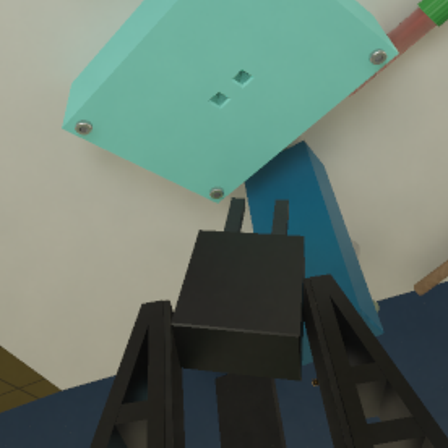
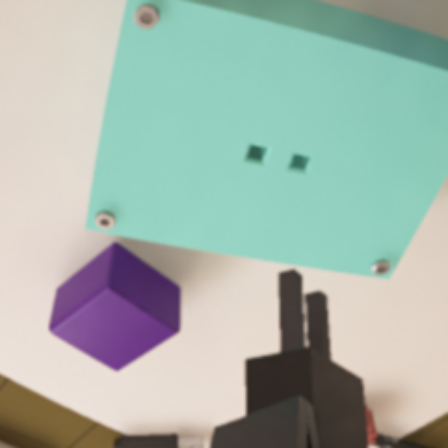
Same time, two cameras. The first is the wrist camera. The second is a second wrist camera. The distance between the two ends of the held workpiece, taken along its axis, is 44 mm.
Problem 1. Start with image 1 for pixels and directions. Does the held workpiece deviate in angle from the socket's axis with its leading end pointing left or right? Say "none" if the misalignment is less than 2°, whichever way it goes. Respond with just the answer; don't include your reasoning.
right
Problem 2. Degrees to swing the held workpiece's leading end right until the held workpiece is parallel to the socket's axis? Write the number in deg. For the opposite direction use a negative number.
-14
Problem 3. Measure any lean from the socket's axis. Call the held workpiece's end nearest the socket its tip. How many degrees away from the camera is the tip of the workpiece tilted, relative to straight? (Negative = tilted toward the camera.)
14°
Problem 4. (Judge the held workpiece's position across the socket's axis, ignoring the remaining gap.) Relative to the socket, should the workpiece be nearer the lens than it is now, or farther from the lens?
Nearer
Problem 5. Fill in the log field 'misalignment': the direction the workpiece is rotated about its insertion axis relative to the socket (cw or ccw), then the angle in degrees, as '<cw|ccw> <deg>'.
cw 43
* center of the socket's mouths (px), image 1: [230, 89]
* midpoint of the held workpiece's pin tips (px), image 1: [260, 204]
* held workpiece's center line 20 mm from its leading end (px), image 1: [251, 259]
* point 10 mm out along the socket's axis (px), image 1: [234, 108]
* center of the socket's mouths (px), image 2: [278, 159]
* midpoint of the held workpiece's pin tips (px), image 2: [303, 284]
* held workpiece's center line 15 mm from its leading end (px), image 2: [307, 355]
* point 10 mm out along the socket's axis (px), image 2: [282, 182]
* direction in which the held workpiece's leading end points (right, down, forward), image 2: [-0.04, -0.82, 0.58]
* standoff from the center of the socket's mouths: 48.2 mm
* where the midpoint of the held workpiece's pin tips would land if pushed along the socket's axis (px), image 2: [280, 150]
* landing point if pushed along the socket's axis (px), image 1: [237, 92]
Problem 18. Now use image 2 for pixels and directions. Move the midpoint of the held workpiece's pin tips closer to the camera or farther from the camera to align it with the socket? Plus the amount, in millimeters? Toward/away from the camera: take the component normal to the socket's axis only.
2.7 mm farther
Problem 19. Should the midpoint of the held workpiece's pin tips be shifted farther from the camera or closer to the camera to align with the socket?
farther
